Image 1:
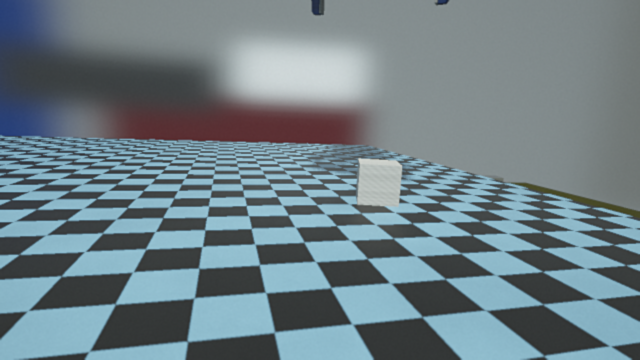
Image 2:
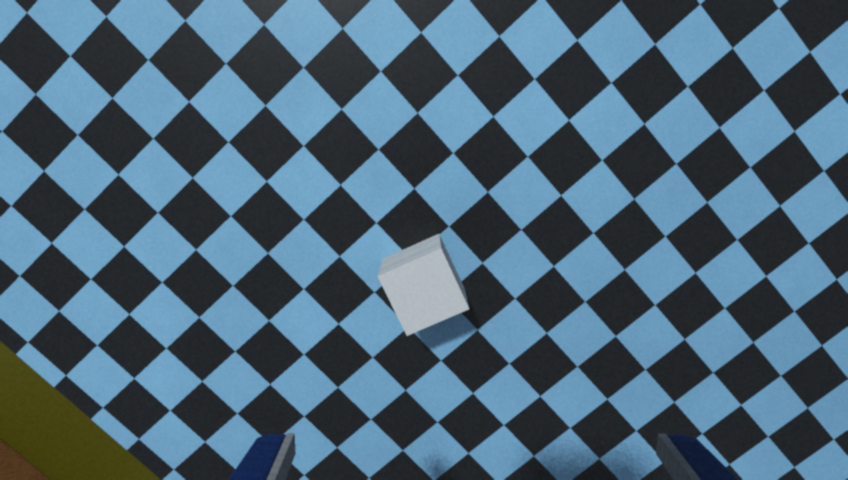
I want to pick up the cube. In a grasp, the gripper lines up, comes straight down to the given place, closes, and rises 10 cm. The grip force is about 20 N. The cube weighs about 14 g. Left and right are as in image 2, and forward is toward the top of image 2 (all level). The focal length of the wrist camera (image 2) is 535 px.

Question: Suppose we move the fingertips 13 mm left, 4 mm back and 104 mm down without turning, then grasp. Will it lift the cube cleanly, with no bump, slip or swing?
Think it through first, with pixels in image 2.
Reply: Open fingertips: (326, 291) and (508, 291)
Their height above the table: 11 mm
Way in: clear.
The fingers overlap it by 14 mm from their tips.
Width at the pads: 28 mm
Once gripped, the pads press on it about 10° from head-on.
Weight: about 14 g
Center of mass: (423, 282), 5 mm horizontally from the middle of where it's gripped
The pads can hold that.
Answer: Yes.

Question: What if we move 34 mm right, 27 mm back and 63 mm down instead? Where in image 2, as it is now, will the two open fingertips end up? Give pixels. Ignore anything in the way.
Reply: (451, 402) and (670, 403)

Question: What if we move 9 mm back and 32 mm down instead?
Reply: (326, 400) and (600, 401)

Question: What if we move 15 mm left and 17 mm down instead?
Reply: (245, 396) and (556, 397)

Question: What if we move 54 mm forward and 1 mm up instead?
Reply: (277, 162) and (689, 163)

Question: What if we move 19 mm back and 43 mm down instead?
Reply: (335, 413) and (585, 414)

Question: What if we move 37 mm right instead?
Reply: (484, 442) and (845, 443)
